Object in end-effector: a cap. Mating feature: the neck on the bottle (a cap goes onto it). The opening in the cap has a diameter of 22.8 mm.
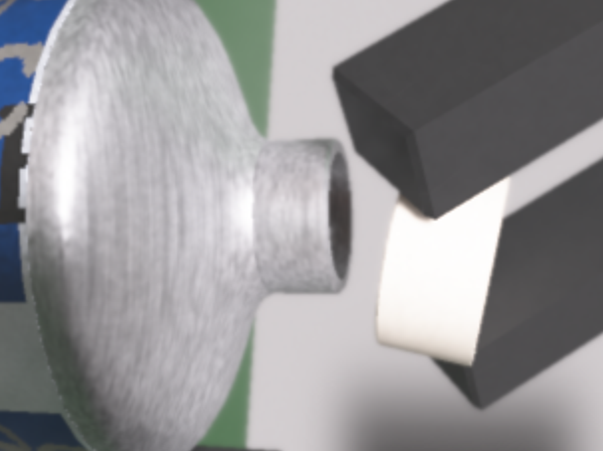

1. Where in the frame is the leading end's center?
[398, 247]
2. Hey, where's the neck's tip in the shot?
[340, 215]
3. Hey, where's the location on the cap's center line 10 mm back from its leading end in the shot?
[476, 262]
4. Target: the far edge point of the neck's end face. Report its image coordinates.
[352, 216]
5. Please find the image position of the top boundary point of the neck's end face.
[339, 140]
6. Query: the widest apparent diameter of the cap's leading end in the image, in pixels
199
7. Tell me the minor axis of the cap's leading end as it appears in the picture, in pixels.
23
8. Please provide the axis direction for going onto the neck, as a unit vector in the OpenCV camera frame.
[-0.96, 0.02, 0.30]
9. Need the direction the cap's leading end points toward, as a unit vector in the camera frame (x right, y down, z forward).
[-0.94, -0.19, 0.30]
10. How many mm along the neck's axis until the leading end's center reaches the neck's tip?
8 mm
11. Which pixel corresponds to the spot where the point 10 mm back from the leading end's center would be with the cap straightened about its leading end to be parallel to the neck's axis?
[478, 246]
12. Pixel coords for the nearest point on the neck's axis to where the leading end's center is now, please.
[400, 214]
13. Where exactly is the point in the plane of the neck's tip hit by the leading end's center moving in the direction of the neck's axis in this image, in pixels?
[336, 247]
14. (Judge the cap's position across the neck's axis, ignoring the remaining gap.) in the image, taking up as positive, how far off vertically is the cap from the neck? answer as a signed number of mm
-4 mm
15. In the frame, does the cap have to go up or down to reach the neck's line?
It has to go up in the frame.
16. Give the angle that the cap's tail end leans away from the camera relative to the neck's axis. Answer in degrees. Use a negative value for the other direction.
0
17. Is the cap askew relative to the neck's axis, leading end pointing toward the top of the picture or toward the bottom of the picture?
up
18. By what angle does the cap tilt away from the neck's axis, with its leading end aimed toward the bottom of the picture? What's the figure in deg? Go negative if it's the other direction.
-12
